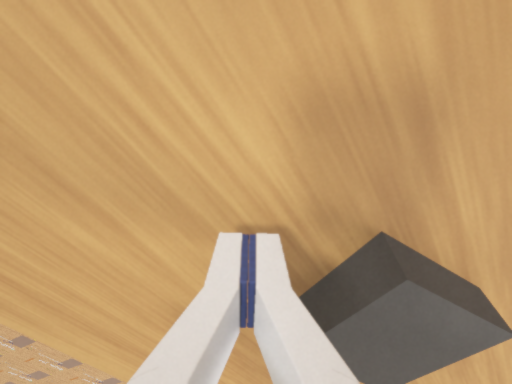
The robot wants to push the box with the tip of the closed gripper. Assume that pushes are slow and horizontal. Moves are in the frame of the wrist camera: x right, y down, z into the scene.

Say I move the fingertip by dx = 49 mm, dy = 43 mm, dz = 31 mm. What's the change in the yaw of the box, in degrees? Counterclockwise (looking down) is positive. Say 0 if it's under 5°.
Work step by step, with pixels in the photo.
The push goes from [248, 258] to [356, 336].
In the photo, it goes mostly right.
The center of mass is at [385, 322]. Projected to the push's height, it's at [387, 327].
The push's line passes below the center of mass.
Pushing right, below the center of mass, turns it counterclockwise.
Answer: 33

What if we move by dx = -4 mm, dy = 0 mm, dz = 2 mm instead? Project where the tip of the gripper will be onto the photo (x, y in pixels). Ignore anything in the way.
[237, 257]

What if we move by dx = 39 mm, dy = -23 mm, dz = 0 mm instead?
[361, 192]

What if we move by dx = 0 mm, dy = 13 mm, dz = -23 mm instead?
[246, 326]

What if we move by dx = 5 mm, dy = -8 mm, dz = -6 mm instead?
[263, 239]
